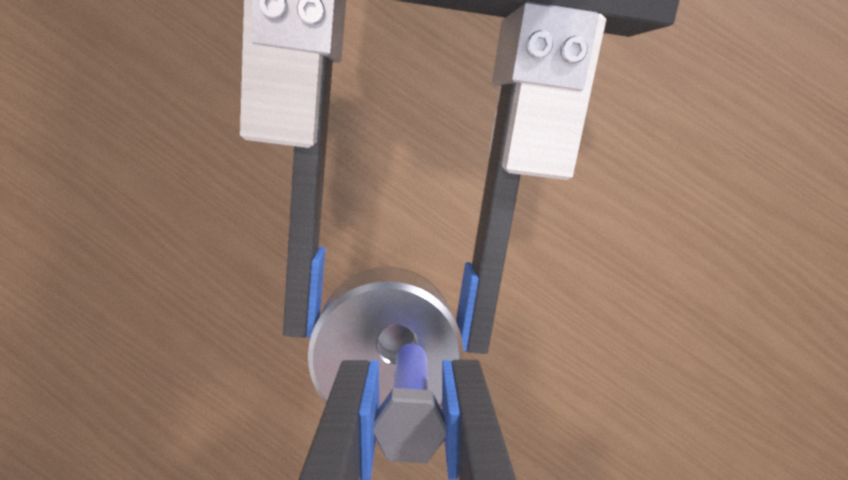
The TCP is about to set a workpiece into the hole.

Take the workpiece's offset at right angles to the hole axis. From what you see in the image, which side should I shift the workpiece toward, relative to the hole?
The left
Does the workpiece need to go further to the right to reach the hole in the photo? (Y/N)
N
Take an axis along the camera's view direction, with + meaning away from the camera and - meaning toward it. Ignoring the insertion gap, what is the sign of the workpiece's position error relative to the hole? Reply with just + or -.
+
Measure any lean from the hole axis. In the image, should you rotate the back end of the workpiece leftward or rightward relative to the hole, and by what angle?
Rightward, 3°
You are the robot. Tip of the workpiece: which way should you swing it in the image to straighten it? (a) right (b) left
b
